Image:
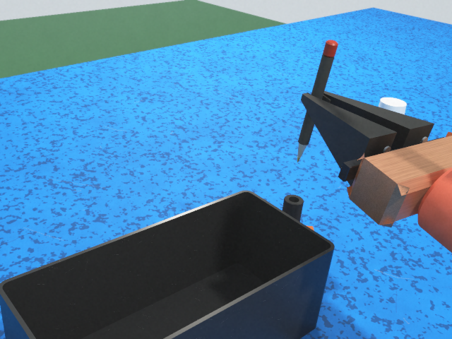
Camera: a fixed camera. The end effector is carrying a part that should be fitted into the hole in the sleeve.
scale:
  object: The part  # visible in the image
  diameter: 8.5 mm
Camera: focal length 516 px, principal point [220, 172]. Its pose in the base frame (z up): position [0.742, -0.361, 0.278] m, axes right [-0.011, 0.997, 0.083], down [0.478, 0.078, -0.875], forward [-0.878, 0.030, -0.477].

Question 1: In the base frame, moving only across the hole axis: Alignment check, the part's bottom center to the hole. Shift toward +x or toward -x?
-x

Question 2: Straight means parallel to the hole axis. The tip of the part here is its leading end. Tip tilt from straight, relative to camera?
6° away from the camera.

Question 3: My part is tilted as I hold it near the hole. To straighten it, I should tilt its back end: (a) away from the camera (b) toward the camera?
a

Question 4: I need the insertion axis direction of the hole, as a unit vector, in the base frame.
[0.00, 0.00, -1.00]

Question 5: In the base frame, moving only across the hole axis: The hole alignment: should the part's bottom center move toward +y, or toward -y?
+y

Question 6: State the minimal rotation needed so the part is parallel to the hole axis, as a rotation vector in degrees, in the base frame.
[4, -7, 0]

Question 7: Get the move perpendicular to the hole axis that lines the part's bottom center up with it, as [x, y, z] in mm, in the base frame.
[-12.0, 4.8, 0.0]

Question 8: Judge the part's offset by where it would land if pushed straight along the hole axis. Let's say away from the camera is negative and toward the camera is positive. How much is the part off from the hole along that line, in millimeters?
+12.7 mm
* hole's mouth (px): [293, 199]
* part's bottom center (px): [297, 162]
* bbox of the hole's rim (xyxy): [288, 196, 299, 202]
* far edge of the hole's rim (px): [294, 196]
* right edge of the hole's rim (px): [299, 200]
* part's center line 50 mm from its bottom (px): [313, 106]
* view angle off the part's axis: 58°
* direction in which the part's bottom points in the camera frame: [-0.15, 0.80, 0.58]
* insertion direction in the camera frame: [-0.08, 0.87, 0.48]

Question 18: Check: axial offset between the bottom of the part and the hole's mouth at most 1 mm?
no
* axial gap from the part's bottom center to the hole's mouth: 41.6 mm
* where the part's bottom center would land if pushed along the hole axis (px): [289, 206]
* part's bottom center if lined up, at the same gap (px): [301, 155]
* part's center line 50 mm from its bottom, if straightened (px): [308, 102]
